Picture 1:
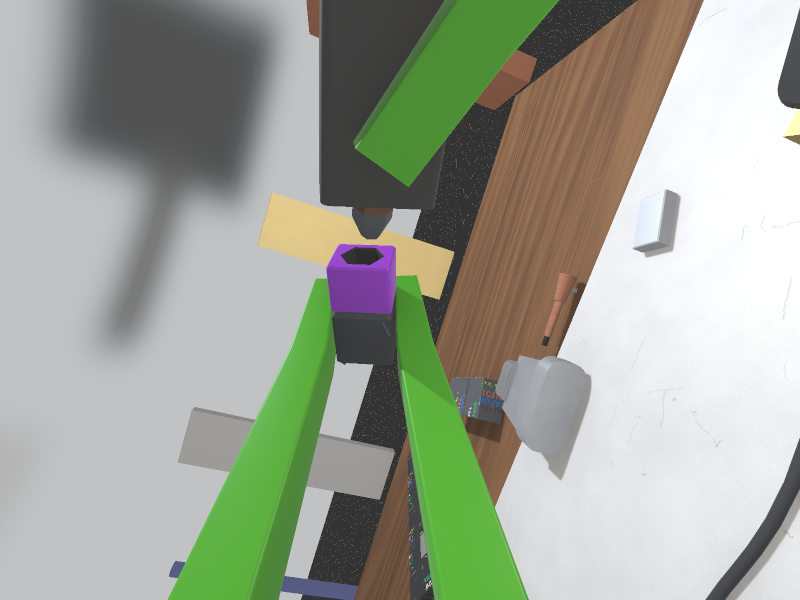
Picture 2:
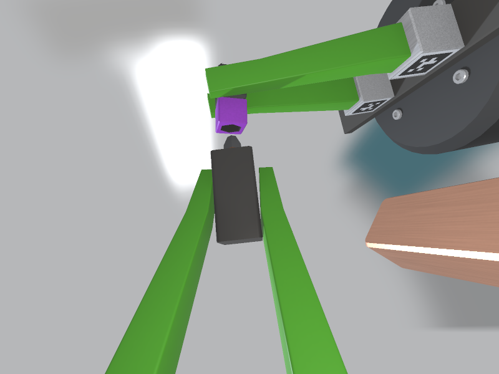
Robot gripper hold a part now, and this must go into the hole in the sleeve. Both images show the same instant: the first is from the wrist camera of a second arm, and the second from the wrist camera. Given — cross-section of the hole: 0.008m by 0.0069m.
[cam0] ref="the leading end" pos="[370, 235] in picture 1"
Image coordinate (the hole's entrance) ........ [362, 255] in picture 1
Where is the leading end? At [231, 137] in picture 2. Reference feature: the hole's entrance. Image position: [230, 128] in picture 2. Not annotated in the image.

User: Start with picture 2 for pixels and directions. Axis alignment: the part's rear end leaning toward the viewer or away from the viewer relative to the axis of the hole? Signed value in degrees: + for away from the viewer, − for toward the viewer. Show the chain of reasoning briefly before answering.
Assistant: If it were straight, the part would be seen about 70° from end-on
It's seen about 63° from end-on
Its rear end leans 70 - 63 = 7° toward the viewer, so its leading end points away from the viewer
=> -7
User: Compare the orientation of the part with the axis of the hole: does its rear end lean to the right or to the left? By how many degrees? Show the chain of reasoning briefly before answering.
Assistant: Leading end at [231, 137]
30 mm back along its center line: [239, 216]
If it were straight, that would be at [233, 217]
The difference has a component of 6.0 px to the right
At about 2.84 px/mm, that's 6.0 / 2.84 = 2.1 mm
Its rear end leans asin(2.1 / 30) = 4° that way, so its leading end points to the left
=> right, 4 degrees
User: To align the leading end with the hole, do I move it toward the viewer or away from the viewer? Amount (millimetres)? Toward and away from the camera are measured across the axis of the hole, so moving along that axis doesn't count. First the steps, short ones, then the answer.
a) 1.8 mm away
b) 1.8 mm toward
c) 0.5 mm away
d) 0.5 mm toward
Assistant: Picture 2: leading end at [231, 137], hole at [230, 128]
Picture 1: leading end at [370, 235], hole at [362, 255]
Let g be the gap along the axis, d the offset away from picture 2's camera, and s the offset to the right in picture 2
s ≈ 0.3 mm
In picture 2 it looks 3.2 mm out along the axis: 0.93 g + 0.37 d = 3.2
In picture 1 it looks 1.8 mm across the axis (right is positive): -1.0 d - 0.03 s = 1.8
Solving: g = 4.2 mm, d = -1.8 mm
=> a
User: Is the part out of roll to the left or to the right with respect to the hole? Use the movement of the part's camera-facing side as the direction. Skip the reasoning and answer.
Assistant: left
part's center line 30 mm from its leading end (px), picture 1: [386, 47]
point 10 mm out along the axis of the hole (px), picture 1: [359, 205]
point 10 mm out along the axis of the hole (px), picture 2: [231, 153]
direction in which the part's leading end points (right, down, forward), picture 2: [-0.10, -0.96, 0.27]
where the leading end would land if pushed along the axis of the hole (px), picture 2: [231, 126]
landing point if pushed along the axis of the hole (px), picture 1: [371, 255]
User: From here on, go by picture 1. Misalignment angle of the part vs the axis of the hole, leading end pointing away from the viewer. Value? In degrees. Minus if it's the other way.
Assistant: 4
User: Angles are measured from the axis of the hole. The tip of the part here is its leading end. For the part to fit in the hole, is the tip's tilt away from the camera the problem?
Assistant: Yes
